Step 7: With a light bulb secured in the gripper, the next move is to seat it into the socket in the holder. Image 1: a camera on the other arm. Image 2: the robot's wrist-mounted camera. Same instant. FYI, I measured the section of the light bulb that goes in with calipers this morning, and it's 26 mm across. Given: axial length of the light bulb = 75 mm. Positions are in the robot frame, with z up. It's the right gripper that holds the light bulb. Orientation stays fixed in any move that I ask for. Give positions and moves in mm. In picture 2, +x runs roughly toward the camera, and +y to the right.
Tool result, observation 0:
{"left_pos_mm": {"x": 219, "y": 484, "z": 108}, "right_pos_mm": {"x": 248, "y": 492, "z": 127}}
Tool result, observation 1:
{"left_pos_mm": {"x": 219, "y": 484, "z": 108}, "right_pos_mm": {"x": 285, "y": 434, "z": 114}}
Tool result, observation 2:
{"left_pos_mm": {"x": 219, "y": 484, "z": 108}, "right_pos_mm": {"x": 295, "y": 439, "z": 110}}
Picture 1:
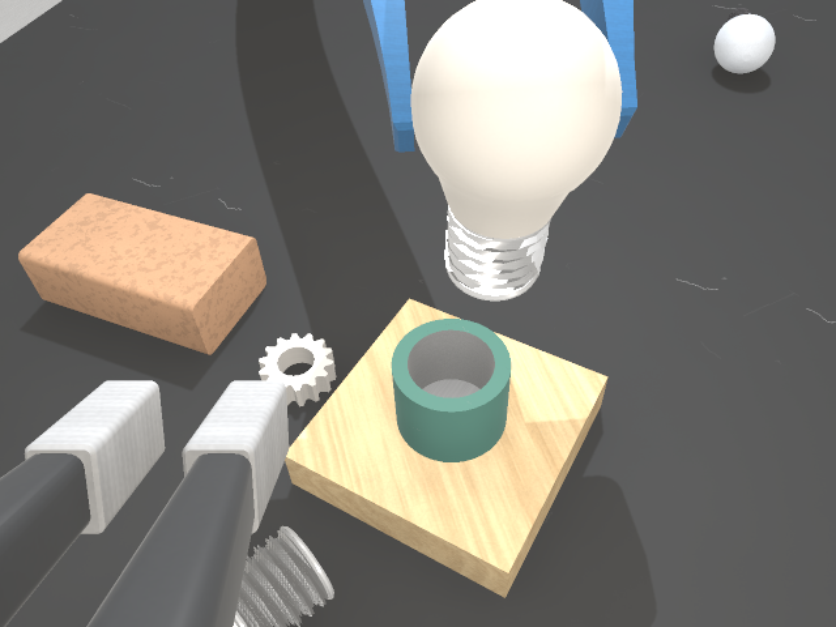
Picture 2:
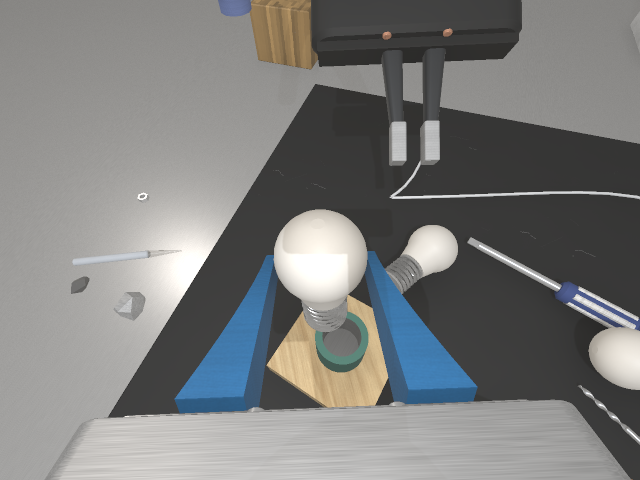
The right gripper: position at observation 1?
{"x": 285, "y": 434, "z": 114}

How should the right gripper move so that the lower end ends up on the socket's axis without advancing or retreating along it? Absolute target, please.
{"x": 295, "y": 450, "z": 110}

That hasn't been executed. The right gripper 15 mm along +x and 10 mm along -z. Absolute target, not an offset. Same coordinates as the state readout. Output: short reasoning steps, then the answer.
Now at {"x": 295, "y": 439, "z": 110}
Move by {"x": 15, "y": 0, "z": -10}
x: 295 + 15 = 310
y: 439 + 0 = 439
z: 110 - 10 = 100
Answer: {"x": 310, "y": 439, "z": 100}
